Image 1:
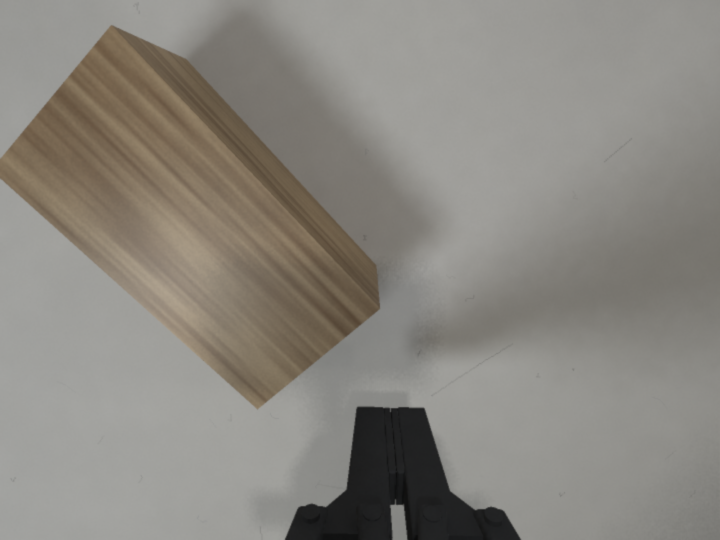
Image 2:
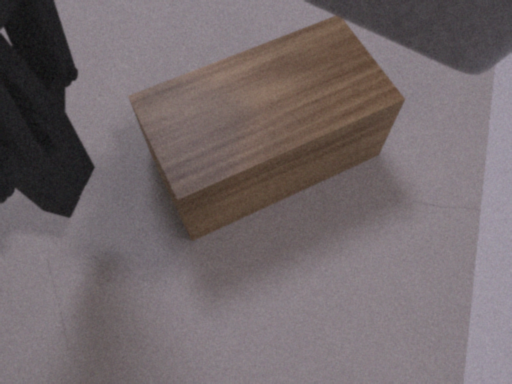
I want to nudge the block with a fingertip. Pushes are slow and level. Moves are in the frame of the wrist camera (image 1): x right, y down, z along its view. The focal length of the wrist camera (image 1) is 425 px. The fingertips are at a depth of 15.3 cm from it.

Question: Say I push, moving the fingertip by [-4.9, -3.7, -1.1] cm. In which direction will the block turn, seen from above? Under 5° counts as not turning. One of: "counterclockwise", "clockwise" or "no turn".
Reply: clockwise

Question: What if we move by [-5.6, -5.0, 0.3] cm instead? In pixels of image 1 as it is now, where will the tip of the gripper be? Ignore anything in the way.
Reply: [236, 282]

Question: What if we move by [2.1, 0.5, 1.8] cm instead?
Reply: [438, 418]

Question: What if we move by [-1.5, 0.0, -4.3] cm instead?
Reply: [343, 481]

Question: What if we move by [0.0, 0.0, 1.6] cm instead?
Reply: [387, 407]

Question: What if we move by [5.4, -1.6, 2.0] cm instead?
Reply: [520, 365]

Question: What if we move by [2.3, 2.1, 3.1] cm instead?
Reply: [439, 444]
